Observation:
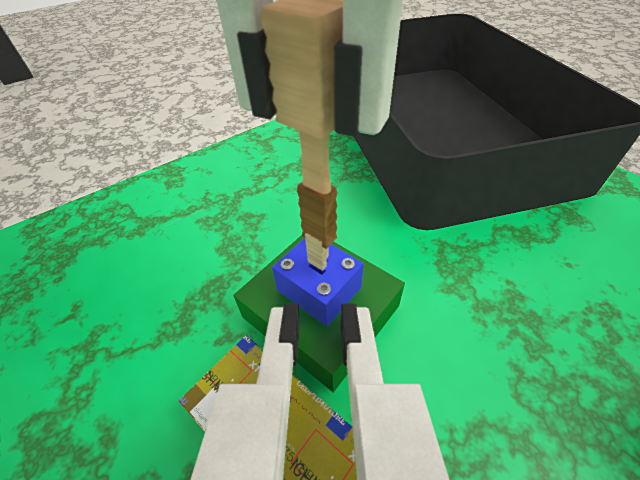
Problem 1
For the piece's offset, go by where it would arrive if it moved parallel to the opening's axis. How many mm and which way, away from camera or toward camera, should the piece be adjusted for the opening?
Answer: 2.2 mm away from the camera.
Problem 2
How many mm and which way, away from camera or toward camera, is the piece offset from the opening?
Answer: 2.2 mm toward the camera.
